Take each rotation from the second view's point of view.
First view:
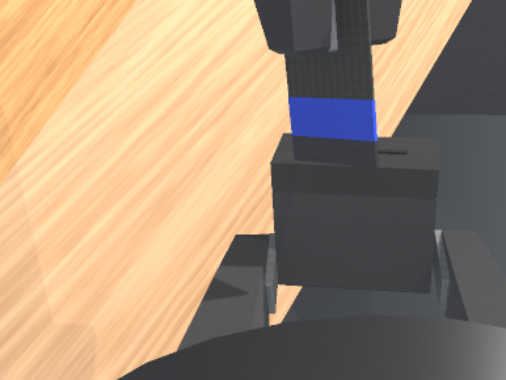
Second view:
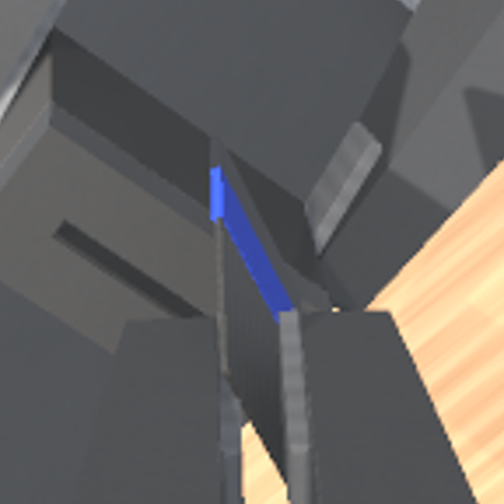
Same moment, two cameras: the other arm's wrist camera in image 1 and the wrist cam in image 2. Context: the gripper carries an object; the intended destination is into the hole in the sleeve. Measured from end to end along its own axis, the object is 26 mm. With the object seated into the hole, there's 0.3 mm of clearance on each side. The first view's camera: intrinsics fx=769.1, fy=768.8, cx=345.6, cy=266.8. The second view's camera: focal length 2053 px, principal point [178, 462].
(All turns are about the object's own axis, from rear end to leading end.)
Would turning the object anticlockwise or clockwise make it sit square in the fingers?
Clockwise
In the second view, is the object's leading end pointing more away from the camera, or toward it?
Away
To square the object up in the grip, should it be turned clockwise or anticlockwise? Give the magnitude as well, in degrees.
Clockwise, 21.4 deg
